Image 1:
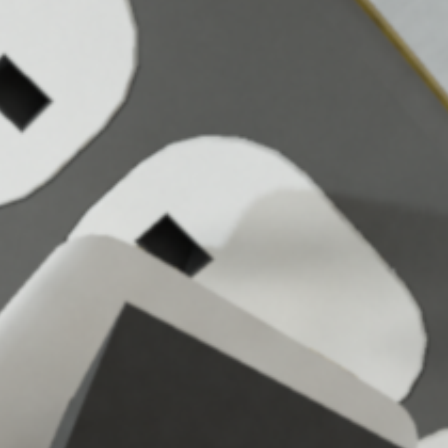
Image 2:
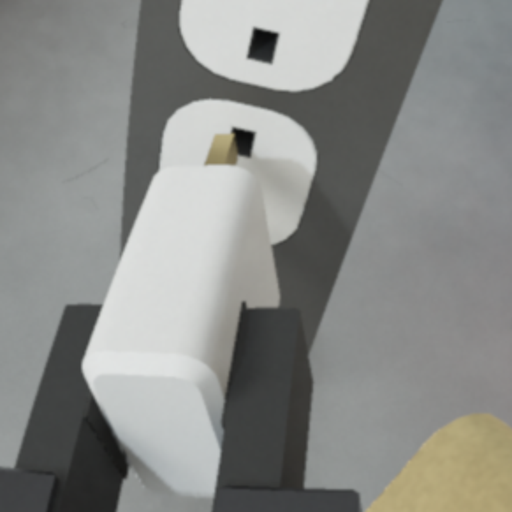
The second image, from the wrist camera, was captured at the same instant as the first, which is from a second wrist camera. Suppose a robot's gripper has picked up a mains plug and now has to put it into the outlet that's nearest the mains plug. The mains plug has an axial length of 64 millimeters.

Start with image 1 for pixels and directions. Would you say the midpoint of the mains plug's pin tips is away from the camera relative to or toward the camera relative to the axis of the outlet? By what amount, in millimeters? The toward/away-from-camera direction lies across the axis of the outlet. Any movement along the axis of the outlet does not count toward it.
toward, 1.0 mm

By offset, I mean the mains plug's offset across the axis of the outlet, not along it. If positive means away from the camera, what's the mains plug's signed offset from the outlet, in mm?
-1.0 mm

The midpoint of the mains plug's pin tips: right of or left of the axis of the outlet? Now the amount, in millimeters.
left, 0.3 mm

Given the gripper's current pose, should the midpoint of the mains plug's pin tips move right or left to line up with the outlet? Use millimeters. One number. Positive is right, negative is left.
0.3

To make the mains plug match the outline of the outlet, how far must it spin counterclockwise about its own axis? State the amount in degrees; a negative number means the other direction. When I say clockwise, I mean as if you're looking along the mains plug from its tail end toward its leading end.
-17.7

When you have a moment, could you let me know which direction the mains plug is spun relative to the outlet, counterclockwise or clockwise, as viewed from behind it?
Counterclockwise

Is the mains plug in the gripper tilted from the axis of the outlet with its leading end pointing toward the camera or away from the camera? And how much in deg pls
away, 1.4 deg

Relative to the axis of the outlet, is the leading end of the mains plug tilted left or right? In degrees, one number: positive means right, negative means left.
4.6
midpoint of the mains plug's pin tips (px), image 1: (238, 322)
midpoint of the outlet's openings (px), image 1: (242, 318)
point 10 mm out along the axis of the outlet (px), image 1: (233, 363)
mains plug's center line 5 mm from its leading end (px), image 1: (230, 342)
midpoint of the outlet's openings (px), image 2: (233, 180)
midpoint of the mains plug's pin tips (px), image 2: (234, 187)
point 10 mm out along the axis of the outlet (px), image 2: (225, 213)
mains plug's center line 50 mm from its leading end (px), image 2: (184, 375)
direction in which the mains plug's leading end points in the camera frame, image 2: [0.00, -0.66, 0.75]
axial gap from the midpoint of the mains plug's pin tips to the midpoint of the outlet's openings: 3.0 mm
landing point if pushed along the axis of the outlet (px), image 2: (236, 178)
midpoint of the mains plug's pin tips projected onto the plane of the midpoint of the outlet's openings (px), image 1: (241, 309)

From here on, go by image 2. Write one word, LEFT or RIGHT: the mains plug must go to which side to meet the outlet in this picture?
LEFT
